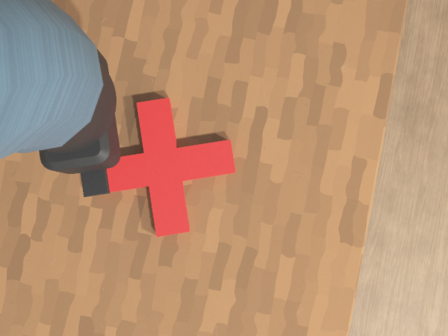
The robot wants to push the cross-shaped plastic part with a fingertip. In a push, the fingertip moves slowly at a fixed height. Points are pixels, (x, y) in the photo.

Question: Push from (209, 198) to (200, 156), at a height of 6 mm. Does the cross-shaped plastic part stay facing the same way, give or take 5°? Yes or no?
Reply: No

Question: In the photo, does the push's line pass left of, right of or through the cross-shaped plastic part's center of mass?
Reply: Right of it

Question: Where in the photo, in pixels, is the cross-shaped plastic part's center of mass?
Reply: (163, 167)
